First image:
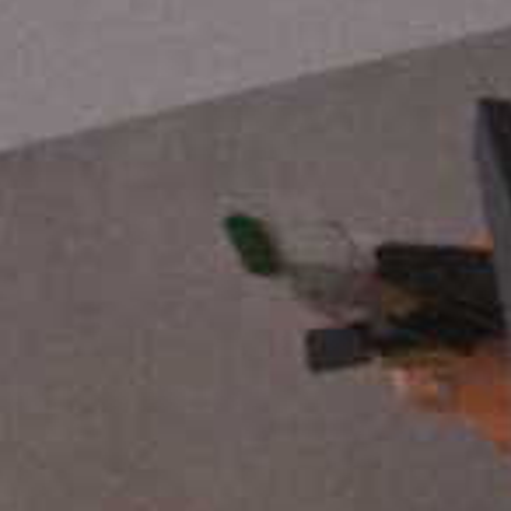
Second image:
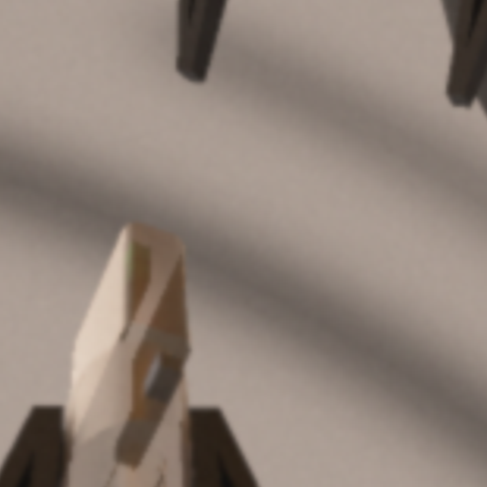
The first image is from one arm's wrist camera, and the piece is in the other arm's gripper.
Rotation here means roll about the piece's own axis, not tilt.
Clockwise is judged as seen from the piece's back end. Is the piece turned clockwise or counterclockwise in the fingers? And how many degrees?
20.5° clockwise
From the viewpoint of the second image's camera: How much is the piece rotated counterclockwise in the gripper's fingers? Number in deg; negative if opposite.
-20.5
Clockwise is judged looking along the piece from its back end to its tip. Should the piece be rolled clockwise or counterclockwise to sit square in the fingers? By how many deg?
20.5° counterclockwise
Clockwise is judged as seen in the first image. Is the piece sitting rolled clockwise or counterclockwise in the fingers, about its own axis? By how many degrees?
20.5° counterclockwise
